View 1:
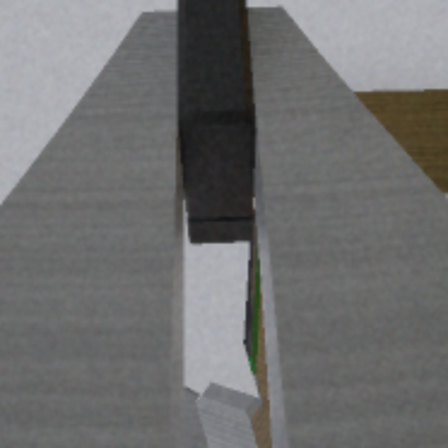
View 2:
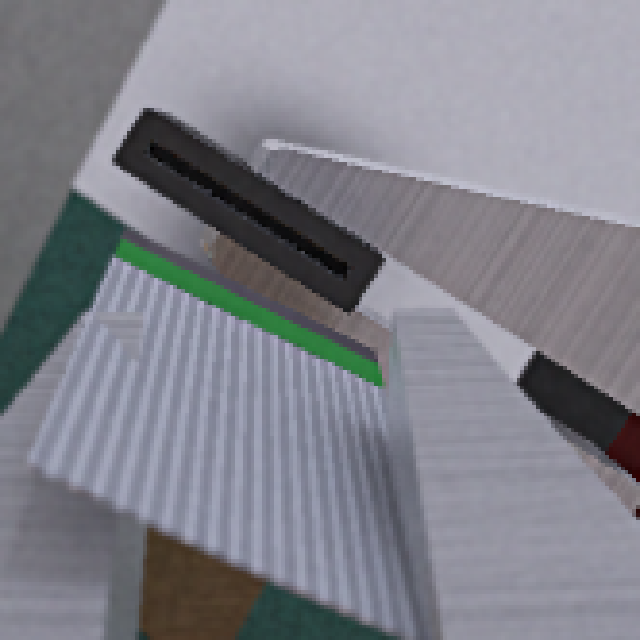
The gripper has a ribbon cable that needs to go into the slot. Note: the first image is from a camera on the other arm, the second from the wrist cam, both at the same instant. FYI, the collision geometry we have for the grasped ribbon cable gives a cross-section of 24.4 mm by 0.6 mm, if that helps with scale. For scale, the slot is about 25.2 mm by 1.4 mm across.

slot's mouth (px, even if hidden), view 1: x=217, y=133
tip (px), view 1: x=250, y=272
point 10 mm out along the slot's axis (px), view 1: x=218, y=176
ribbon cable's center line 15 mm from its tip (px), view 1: x=261, y=321
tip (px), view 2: x=250, y=292
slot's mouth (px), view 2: x=247, y=210
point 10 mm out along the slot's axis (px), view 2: x=242, y=214
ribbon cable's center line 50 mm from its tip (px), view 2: x=242, y=545
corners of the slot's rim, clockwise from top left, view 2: x=153, y=142, x=349, y=267, x=342, y=278, x=146, y=153
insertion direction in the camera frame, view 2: [0.03, -0.05, 1.00]
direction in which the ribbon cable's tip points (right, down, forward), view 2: [-0.01, -0.22, 0.98]
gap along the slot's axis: 29.8 mm
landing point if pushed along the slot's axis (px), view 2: x=263, y=265
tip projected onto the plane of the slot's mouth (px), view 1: x=252, y=162

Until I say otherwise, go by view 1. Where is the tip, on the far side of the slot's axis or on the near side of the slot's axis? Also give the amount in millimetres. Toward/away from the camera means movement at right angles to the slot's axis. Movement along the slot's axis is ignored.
near side, 4.5 mm

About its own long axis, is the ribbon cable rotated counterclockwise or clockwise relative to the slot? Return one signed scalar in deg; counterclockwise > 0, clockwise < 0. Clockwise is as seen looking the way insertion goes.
5

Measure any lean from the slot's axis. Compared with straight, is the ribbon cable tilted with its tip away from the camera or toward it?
It's tilted with its tip away from the camera.

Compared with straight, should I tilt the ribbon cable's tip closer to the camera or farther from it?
Closer to the camera.

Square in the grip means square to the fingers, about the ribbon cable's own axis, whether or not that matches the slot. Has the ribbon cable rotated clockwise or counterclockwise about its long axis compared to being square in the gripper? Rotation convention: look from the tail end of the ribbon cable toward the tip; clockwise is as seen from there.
clockwise

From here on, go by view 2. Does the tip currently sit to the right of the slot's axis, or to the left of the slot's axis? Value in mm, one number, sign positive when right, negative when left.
1.7

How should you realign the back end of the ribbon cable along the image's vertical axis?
Tilt it up
